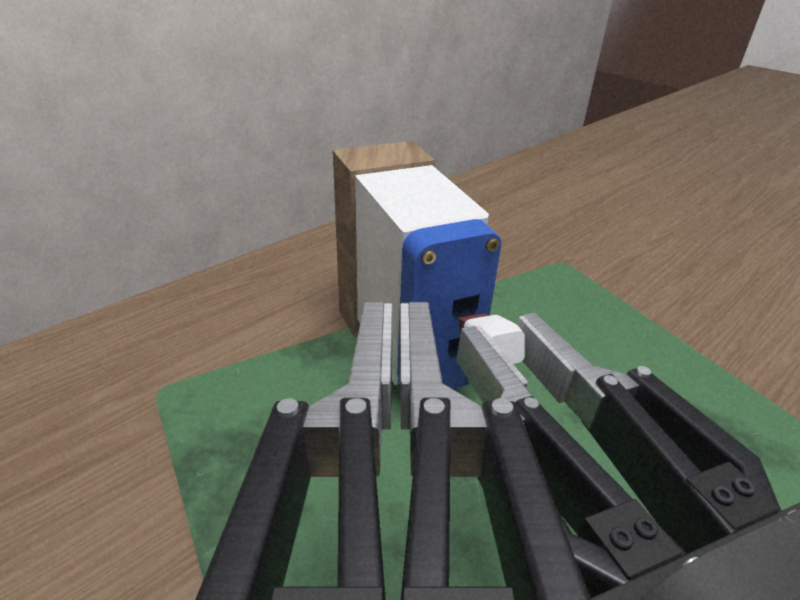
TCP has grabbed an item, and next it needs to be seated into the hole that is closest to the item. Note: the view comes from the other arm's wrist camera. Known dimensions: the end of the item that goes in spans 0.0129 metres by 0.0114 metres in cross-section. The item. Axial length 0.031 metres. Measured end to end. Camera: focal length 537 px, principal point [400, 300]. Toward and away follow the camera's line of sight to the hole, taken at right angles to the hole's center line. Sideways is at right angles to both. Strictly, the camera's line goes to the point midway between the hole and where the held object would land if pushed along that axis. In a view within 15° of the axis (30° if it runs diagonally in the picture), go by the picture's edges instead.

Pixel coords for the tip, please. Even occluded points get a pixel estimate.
[472, 327]
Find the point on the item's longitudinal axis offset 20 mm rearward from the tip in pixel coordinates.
[494, 340]
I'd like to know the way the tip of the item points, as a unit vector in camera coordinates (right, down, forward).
[-0.33, -0.22, 0.92]
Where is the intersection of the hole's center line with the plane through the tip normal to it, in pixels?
[472, 316]
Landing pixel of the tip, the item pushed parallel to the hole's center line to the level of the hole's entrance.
[465, 319]
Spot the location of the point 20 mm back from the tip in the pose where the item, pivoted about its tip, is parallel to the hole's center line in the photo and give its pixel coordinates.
[495, 356]
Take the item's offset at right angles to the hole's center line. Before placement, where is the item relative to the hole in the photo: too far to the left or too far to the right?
It's too far to the left.
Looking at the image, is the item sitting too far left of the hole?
Yes
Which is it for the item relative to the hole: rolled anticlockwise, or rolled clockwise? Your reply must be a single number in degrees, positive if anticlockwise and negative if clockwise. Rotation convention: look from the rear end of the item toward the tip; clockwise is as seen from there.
-2
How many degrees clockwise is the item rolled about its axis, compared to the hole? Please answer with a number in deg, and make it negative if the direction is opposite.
2
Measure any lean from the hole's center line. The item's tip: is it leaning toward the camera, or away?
away
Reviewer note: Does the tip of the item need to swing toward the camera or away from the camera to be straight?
The tip needs to swing 20° toward the camera.
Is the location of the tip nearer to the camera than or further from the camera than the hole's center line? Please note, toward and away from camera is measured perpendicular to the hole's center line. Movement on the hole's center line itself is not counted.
further
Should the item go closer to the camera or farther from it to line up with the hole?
Closer
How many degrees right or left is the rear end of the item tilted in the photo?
11° right.
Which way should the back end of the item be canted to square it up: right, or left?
It should be canted left.
